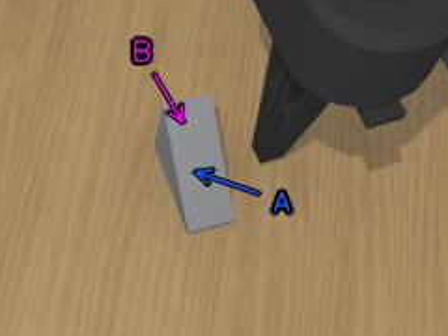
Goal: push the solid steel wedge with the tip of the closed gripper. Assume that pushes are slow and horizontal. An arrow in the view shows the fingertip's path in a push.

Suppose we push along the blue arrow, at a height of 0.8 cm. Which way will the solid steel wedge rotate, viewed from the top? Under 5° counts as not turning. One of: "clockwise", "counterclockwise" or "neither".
clockwise
